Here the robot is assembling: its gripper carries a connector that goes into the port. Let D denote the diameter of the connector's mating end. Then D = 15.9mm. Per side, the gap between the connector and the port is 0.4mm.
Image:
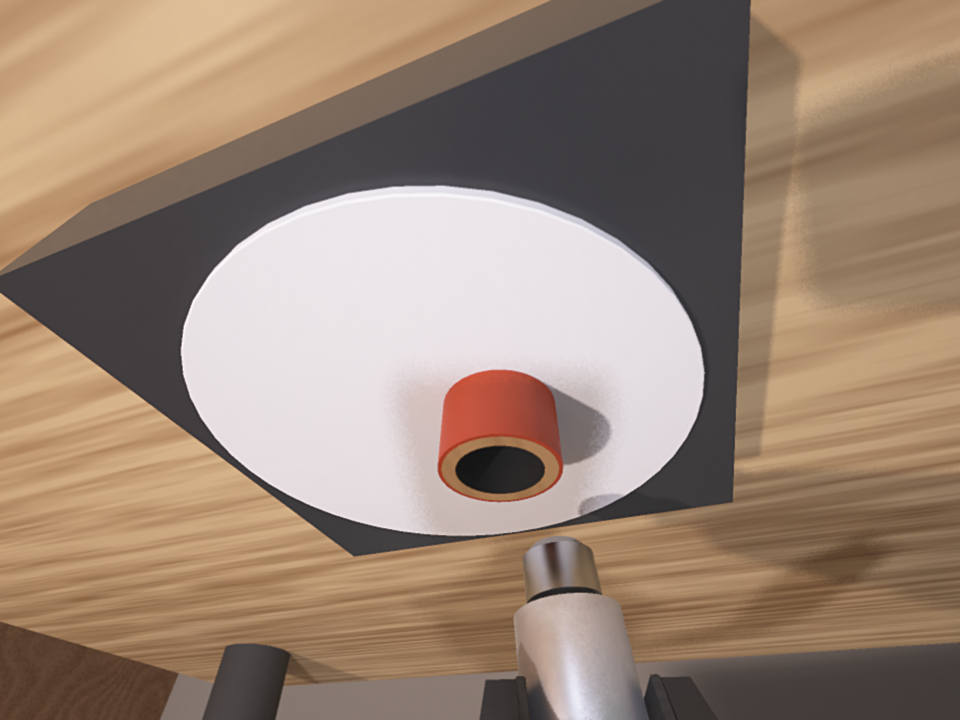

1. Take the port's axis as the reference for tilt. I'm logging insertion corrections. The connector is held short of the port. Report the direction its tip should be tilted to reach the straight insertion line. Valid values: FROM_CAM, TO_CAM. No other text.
TO_CAM
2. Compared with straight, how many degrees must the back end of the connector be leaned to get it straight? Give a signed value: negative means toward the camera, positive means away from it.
+2.2°
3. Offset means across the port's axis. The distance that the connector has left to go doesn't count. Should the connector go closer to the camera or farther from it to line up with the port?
Closer
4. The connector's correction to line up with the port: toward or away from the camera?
Toward
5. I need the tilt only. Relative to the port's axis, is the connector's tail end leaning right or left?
right
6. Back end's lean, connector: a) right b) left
a
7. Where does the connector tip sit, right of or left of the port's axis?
right
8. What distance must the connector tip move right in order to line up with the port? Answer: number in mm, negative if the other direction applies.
-10.2
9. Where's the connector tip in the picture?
(555, 547)
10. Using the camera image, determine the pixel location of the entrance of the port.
(500, 471)
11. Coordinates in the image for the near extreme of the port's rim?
(496, 445)
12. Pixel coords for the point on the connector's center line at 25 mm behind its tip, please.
(577, 678)
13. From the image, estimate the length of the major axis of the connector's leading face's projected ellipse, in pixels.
49 px
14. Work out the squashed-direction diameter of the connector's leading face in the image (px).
22 px
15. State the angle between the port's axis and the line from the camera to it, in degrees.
58.3 degrees
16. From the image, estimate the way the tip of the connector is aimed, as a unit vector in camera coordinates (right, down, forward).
[-0.04, -0.67, 0.74]
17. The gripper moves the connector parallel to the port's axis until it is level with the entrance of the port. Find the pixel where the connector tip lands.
(554, 541)
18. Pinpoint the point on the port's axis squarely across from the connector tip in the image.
(500, 478)
